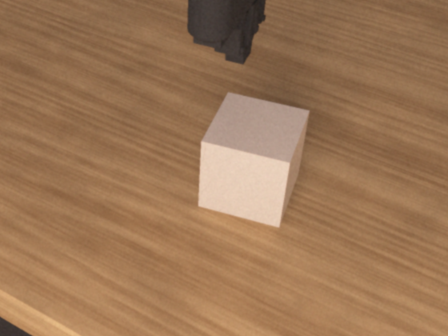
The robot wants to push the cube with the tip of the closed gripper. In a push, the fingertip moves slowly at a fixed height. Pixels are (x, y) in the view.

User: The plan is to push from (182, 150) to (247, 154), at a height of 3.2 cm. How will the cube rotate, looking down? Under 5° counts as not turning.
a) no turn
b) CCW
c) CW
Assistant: a
